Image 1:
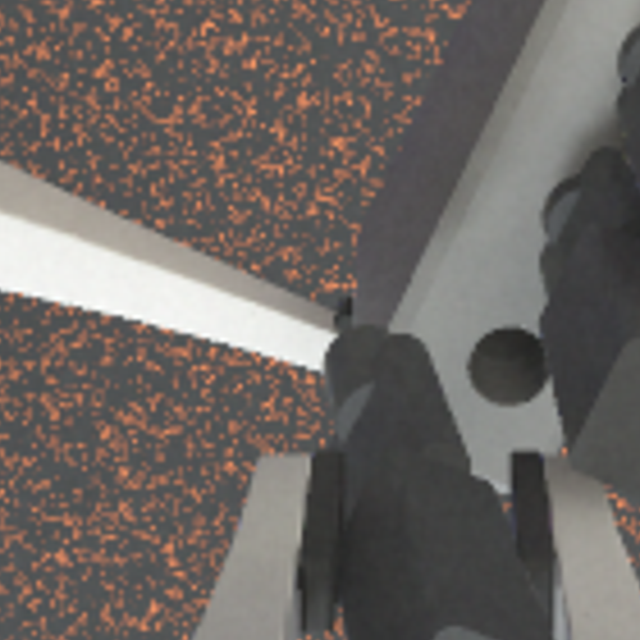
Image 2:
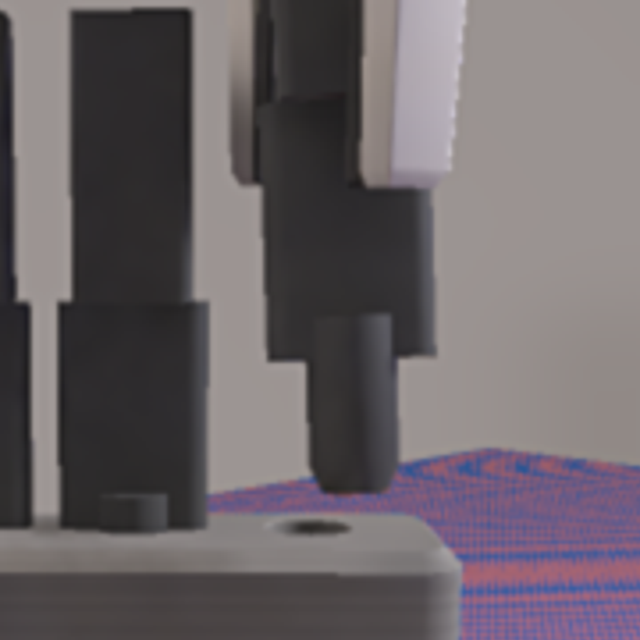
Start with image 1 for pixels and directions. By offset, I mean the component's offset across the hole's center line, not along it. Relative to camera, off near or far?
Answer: Near
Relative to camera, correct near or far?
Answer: Far
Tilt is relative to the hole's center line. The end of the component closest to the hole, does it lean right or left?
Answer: It leans left.
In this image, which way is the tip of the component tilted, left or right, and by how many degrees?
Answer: Left, 7 degrees
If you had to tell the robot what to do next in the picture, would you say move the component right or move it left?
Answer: I'd say move it right.
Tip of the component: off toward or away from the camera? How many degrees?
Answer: Toward, 2°
